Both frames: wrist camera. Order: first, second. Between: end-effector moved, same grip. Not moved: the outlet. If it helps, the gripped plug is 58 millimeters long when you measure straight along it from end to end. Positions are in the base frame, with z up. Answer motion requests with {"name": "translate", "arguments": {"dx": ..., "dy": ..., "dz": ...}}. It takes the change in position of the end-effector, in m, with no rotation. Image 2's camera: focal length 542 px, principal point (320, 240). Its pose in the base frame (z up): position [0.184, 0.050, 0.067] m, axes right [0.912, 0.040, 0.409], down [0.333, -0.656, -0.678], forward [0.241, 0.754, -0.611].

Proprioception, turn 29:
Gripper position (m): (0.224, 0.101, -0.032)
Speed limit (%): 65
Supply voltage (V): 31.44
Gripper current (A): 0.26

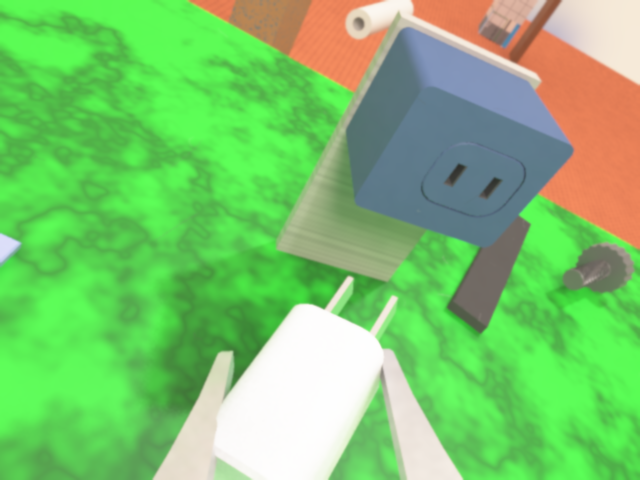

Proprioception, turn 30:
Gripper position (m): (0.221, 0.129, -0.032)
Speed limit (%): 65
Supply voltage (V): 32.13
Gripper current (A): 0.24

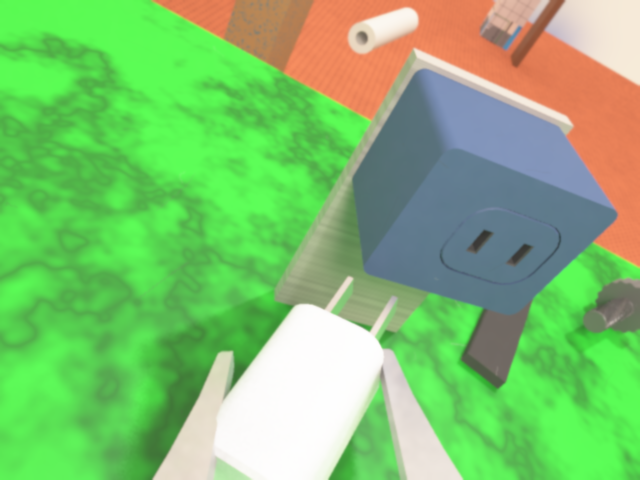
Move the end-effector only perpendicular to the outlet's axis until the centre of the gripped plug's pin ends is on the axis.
{"name": "translate", "arguments": {"dx": 0.026, "dy": 0.002, "dz": 0.022}}

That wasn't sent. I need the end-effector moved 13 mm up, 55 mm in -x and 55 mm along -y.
{"name": "translate", "arguments": {"dx": -0.055, "dy": -0.055, "dz": 0.013}}
